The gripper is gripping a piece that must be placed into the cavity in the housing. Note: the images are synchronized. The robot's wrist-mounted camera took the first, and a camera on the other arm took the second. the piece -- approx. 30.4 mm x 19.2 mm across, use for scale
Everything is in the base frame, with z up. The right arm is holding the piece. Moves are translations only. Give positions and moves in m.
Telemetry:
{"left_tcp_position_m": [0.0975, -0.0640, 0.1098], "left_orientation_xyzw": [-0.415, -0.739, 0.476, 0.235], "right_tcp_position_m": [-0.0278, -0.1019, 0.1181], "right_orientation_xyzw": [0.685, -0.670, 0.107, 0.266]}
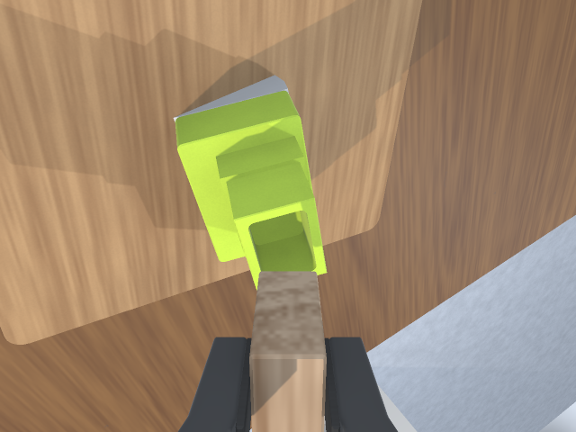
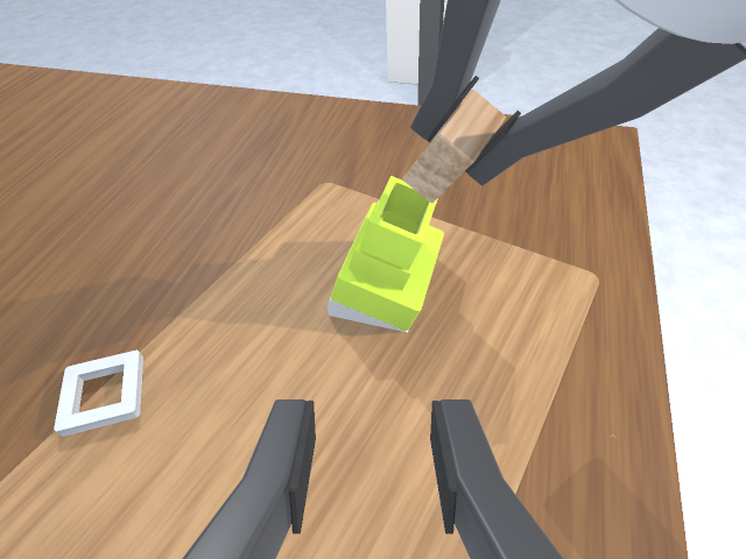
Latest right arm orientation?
[0.685, -0.670, 0.107, 0.266]

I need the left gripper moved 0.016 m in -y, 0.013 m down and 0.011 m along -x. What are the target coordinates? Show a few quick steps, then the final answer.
Now at [0.0975, -0.0640, 0.1098]
Move by [-0.0110, -0.0160, -0.0130]
x: 0.0975 - 0.0110 = 0.0865
y: -0.0640 - 0.0160 = -0.0800
z: 0.1098 - 0.0130 = 0.0968
Final answer: [0.0865, -0.0800, 0.0968]
